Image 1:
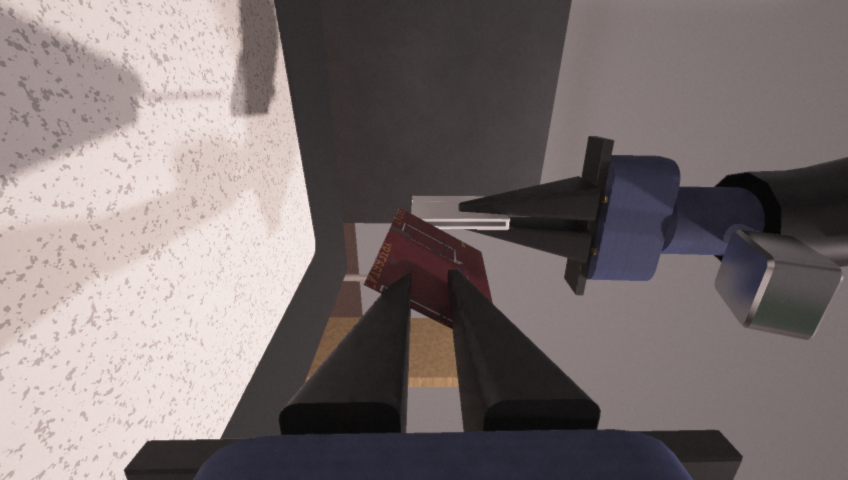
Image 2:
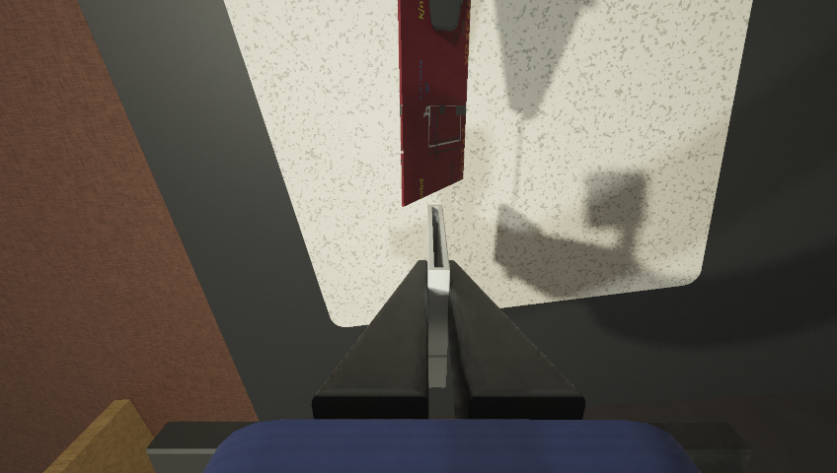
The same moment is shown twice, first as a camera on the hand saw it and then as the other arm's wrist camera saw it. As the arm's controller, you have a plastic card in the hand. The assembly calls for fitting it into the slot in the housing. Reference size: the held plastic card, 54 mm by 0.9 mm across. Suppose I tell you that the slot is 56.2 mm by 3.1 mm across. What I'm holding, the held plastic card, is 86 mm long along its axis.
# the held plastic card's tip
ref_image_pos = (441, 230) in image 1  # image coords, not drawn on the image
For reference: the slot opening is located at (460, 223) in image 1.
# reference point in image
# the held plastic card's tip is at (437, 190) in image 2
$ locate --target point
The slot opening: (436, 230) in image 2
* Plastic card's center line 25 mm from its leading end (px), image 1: (439, 247)
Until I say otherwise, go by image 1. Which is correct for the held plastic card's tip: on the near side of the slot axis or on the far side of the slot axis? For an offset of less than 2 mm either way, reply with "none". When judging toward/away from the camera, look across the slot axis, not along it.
Near side
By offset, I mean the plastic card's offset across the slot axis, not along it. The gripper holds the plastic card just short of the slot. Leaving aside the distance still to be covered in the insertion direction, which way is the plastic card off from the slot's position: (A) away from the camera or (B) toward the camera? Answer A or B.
B
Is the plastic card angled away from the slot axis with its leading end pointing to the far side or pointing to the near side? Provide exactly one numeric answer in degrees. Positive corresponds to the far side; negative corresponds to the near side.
1
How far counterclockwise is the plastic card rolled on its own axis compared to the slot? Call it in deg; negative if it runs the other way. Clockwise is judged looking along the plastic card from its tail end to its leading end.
-28
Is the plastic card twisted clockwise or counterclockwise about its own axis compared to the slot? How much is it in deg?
Clockwise, 28 deg
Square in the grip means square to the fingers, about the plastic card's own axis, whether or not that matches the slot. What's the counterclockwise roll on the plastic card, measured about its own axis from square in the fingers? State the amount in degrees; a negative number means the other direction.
-28
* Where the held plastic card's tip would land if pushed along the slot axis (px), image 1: (439, 223)
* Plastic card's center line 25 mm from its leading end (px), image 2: (438, 128)
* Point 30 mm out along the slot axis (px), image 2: (437, 155)
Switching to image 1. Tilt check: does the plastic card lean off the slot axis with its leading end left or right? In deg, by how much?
Right, 4 deg
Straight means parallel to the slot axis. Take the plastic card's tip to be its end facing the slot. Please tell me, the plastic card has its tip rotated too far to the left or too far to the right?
Too far to the right.
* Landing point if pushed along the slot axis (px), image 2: (436, 218)
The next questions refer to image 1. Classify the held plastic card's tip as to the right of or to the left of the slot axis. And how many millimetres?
Left, 11.9 mm
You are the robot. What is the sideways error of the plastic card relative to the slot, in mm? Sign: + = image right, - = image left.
-11.9 mm
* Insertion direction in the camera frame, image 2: [0.00, 0.91, 0.41]
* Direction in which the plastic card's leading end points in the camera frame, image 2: [-0.01, 0.94, 0.34]
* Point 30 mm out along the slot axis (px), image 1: (466, 243)
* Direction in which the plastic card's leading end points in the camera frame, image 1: [0.04, -0.35, 0.94]
